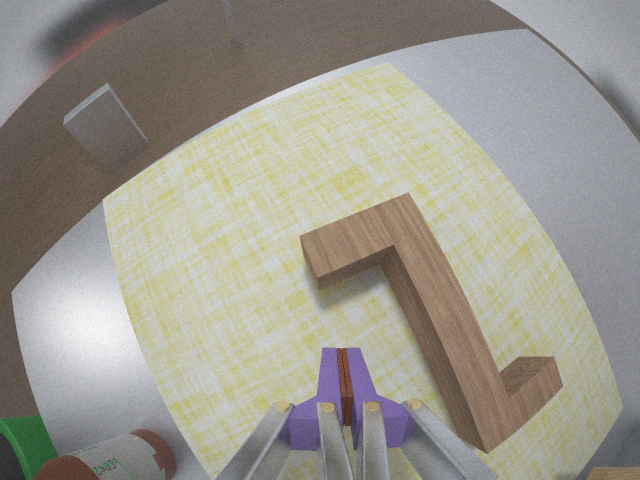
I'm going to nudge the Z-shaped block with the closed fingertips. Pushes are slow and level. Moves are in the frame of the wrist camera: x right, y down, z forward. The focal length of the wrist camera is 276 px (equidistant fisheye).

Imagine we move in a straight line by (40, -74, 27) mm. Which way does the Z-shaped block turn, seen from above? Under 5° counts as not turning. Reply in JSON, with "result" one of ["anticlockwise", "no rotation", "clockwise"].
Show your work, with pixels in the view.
The push goes from (340, 362) to (405, 217).
In the view, it goes mostly up.
The center of mass is at (443, 328).
The push's line passes left of the center of mass.
Pushing up, left of the center of mass, turns it clockwise.
Answer: {"result": "clockwise"}
